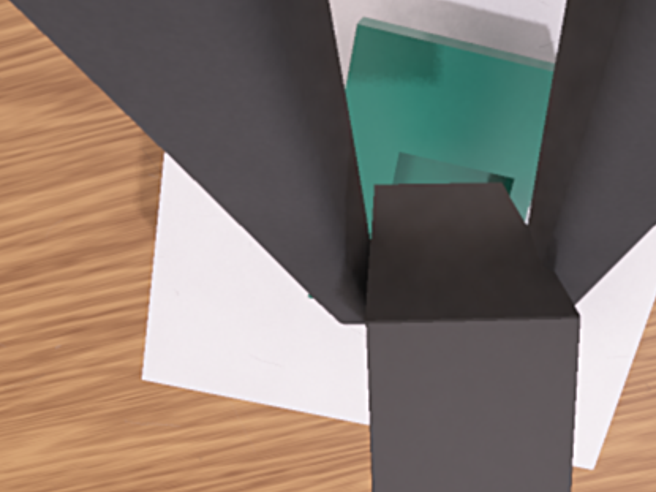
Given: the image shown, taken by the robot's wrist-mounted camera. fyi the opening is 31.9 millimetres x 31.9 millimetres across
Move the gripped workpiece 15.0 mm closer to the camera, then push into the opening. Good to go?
No. That move goes the wrong way. Tilt the gripped workpiece's back end 4° left and 4° farther from the camera, pivoting on its leading end. Turn it 13° clockwise, as seen from its back end. Move the gripped workpiece 15.0 mm farther from the camera. Then guide it straight in.
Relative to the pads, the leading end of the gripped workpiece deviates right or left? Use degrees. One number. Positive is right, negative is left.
-4
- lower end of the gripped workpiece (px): (438, 244)
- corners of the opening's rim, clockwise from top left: (399, 151), (514, 178), (485, 285), (375, 261)
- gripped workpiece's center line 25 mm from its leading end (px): (446, 282)
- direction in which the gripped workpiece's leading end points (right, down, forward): [-0.06, -0.36, 0.93]
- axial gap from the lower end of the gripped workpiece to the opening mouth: 62.4 mm
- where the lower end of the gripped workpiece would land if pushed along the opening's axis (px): (440, 167)
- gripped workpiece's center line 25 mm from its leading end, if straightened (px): (437, 291)
